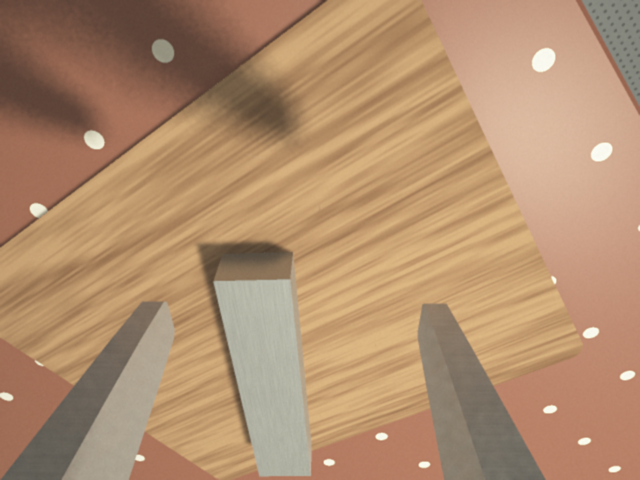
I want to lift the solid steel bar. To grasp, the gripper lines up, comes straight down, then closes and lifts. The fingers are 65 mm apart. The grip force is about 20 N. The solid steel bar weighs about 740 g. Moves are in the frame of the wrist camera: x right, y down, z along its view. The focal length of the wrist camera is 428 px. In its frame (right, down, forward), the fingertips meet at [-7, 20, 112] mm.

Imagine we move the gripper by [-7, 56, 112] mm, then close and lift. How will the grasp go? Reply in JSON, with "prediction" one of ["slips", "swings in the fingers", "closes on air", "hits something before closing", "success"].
{"prediction": "success"}

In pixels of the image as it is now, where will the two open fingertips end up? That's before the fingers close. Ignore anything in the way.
[232, 384] and [356, 386]

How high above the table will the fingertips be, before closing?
13 mm

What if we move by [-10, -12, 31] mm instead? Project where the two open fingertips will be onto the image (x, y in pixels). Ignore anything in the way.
[174, 264] and [368, 265]

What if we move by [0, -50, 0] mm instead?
[171, 123] and [419, 124]

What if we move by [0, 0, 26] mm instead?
[198, 301] and [401, 303]

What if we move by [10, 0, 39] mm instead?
[237, 296] and [421, 297]
